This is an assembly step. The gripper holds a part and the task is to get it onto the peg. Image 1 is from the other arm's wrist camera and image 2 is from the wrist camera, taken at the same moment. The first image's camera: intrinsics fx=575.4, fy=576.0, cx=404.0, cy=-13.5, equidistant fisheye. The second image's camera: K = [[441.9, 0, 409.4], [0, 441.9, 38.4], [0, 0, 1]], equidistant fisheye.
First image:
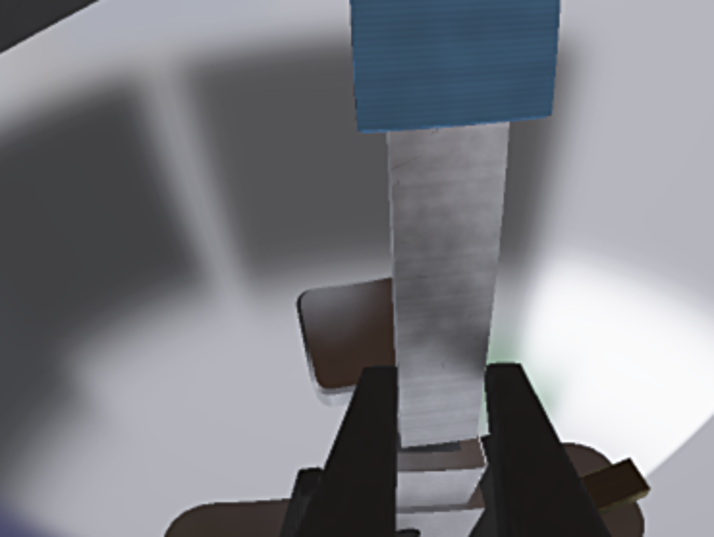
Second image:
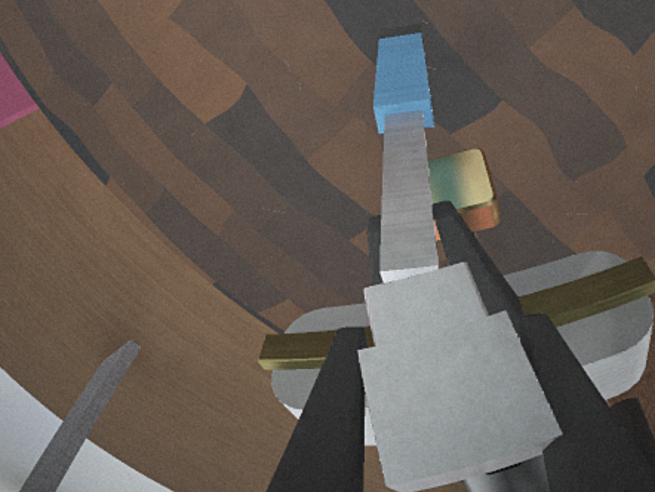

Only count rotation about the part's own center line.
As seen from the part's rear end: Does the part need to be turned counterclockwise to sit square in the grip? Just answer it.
No
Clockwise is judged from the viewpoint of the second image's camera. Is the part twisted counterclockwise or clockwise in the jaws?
Counterclockwise
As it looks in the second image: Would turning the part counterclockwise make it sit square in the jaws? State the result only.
No
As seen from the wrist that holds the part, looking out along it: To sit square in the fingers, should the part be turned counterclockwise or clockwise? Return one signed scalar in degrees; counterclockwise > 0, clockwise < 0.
-7
